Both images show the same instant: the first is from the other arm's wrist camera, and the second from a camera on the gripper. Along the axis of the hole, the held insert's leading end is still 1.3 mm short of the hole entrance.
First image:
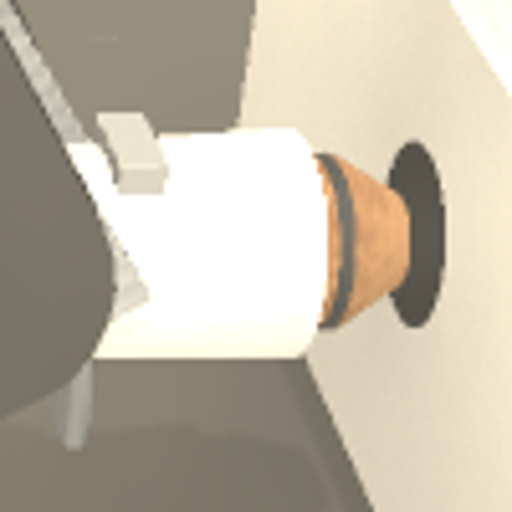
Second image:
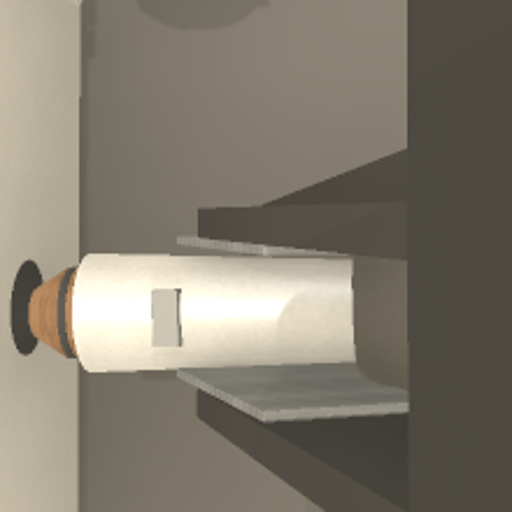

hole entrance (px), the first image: (412, 235)
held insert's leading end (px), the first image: (392, 239)
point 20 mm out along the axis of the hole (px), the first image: (166, 243)
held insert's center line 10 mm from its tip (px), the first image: (272, 244)
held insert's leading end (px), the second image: (38, 312)
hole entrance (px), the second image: (28, 307)
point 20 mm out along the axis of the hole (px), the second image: (154, 311)
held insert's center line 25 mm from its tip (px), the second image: (196, 311)
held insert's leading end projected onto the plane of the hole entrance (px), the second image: (30, 312)
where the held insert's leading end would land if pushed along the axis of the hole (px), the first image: (407, 239)
